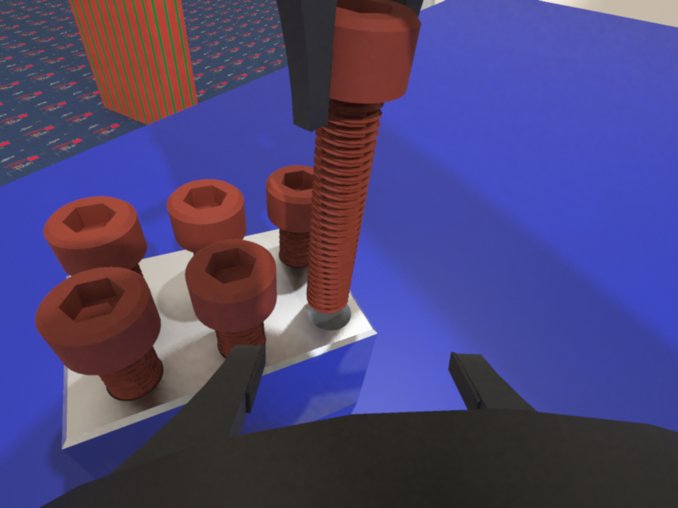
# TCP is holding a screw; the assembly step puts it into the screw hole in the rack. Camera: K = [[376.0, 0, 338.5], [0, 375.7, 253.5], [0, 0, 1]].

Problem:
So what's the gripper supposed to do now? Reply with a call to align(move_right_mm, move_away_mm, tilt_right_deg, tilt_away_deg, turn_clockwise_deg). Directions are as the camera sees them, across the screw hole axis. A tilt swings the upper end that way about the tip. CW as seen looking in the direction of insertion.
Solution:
align(1.7, -1.0, 0, 0, 0)
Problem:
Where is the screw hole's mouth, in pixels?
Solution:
[329, 312]
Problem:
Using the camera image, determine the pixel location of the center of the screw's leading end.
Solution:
[327, 297]
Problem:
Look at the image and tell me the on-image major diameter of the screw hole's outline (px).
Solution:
43
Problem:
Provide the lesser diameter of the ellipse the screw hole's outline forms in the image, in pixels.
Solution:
34
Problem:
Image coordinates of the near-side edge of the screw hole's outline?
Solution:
[327, 330]
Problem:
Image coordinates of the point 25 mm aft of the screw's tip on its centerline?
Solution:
[333, 248]
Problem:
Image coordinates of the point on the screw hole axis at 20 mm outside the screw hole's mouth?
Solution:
[334, 277]
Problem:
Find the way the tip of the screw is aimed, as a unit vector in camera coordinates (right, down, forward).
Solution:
[-0.10, 0.72, 0.69]
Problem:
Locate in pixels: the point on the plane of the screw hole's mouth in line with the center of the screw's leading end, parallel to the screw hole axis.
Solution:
[325, 309]
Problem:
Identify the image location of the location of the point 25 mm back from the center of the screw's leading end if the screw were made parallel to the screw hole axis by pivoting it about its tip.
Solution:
[333, 248]
